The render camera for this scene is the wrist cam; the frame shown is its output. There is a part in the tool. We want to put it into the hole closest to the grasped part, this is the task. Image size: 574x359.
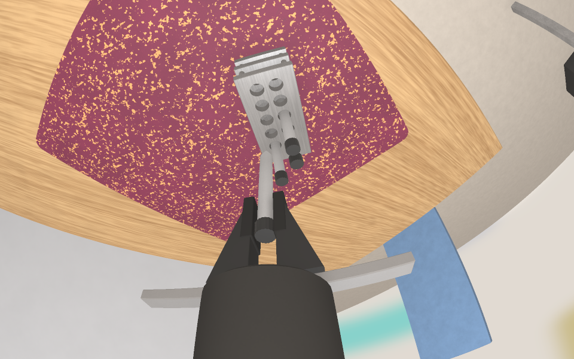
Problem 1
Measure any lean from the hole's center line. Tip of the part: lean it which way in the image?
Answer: Left

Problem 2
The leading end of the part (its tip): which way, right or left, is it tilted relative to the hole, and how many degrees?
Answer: Right, 4.2°

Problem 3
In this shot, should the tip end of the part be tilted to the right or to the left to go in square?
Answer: It should be tilted to the left.

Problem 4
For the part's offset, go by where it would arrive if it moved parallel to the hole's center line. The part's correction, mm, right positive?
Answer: 5 mm

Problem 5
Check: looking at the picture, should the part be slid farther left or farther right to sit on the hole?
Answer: Farther right

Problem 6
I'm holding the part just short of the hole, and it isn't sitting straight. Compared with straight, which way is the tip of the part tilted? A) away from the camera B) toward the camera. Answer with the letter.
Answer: A
